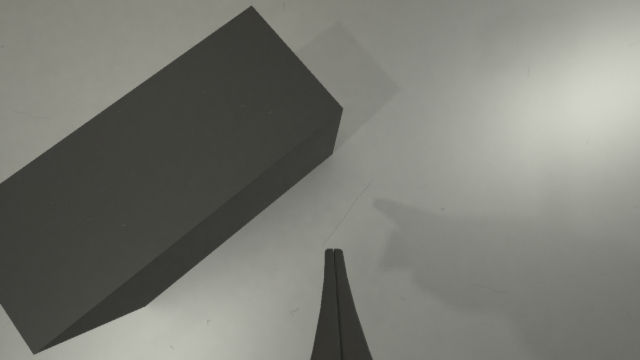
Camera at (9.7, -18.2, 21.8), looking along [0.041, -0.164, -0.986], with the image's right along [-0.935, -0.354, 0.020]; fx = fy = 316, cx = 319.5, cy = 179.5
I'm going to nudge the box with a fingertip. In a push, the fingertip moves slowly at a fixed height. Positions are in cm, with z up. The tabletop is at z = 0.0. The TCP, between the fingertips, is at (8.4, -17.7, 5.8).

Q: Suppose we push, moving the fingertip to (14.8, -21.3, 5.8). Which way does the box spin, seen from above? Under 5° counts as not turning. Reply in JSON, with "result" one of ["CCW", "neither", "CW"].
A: {"result": "CCW"}
